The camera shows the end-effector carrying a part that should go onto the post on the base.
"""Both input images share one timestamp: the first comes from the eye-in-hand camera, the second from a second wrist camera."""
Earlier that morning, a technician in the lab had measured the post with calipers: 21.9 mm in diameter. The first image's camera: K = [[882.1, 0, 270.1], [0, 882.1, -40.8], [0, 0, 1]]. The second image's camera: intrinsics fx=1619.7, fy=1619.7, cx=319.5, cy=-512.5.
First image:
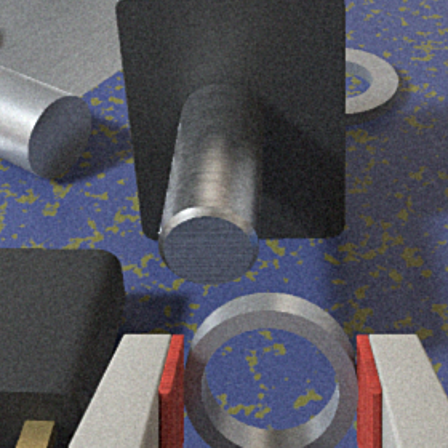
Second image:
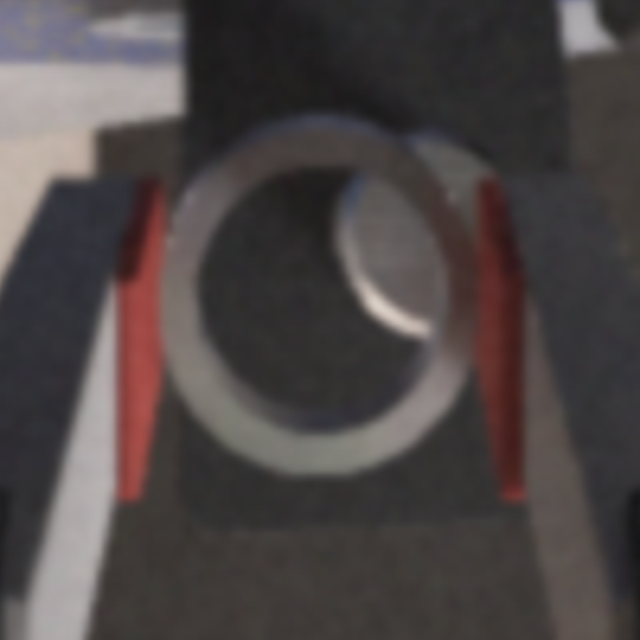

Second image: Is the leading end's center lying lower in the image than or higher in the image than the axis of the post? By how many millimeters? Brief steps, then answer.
Leading end at [318, 278], post at [434, 231]
Gap along the axis ≈ 33.6 mm
Pushed straight on, it lands at [314, 269]
Its miss has a component of 38.1 px down in the image
Scale that way ≈ 9.53 px/mm
Offset = 38.1 / 9.53 = 4.0 mm
=> lower, 4.0 mm
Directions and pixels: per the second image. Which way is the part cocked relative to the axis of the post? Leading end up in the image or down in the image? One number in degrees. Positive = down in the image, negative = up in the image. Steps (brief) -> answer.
Leading end at [318, 278]
10 mm back along its center line: [323, 313]
If it were straight, that would be at [319, 281]
The difference has a component of 31.9 px down in the image
At about 12.32 px/mm, that's 31.9 / 12.32 = 2.6 mm
Its tail end leans asin(2.6 / 10) = 15° that way, so its leading end points up in the image
=> -15
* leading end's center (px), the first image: [271, 370]
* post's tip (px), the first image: [208, 251]
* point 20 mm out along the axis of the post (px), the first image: [200, 325]
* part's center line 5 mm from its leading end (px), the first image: [270, 388]
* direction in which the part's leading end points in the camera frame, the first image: [0.05, -0.16, 0.99]
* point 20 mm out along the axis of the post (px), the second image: [449, 232]
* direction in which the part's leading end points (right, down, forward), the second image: [-0.05, 0.16, 0.99]
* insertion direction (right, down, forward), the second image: [-0.01, 0.41, 0.91]
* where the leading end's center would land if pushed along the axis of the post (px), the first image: [273, 237]
